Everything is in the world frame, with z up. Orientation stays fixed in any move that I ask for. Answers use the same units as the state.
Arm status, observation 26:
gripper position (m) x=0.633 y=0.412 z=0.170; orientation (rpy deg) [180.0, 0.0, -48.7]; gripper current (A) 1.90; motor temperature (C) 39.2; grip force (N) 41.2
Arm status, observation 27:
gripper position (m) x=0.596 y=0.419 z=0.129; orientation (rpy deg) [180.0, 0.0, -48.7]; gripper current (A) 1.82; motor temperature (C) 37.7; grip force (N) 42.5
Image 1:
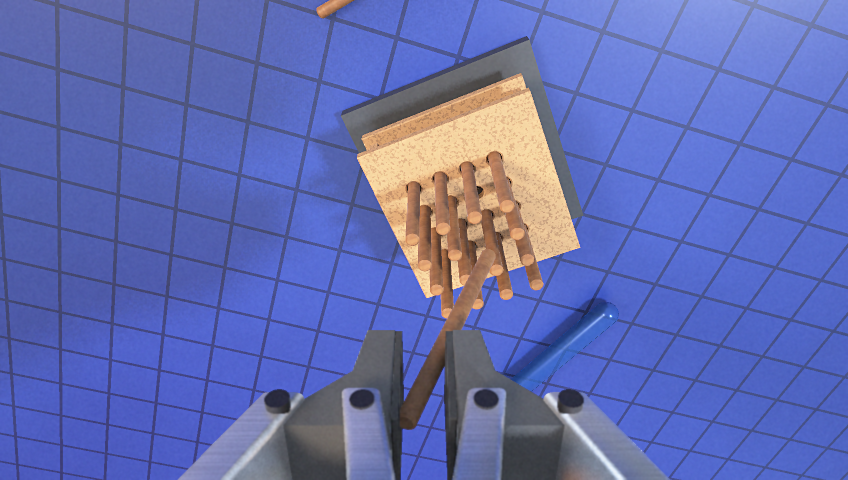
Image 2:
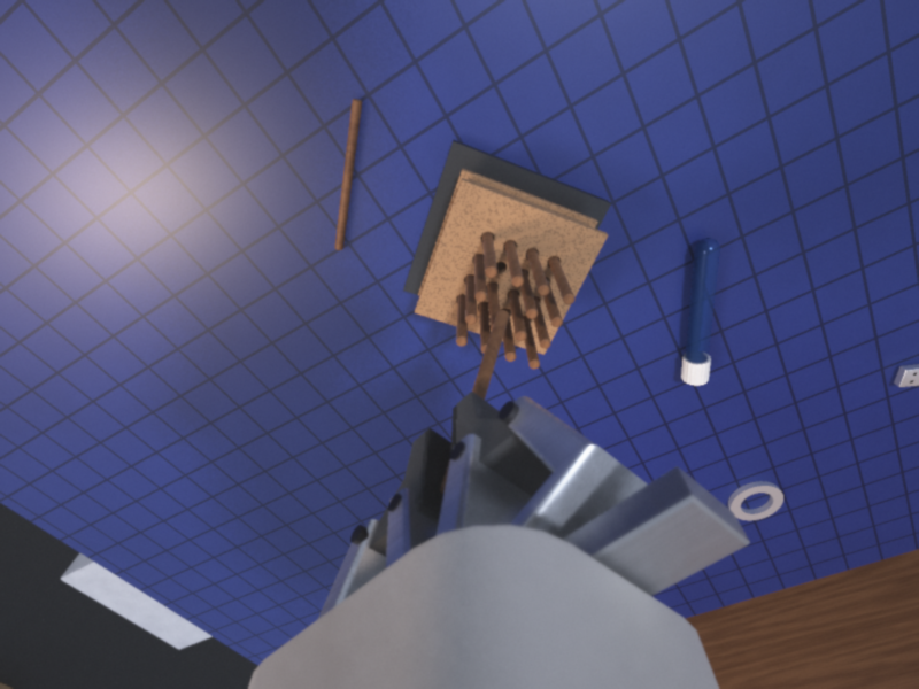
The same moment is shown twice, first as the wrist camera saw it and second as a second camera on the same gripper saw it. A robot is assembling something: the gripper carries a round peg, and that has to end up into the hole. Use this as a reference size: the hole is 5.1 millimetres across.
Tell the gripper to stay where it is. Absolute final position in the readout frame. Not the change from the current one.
x=0.596 y=0.419 z=0.129
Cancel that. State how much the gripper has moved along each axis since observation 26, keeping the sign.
x=-0.037 y=0.007 z=-0.041
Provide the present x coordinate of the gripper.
0.596 m
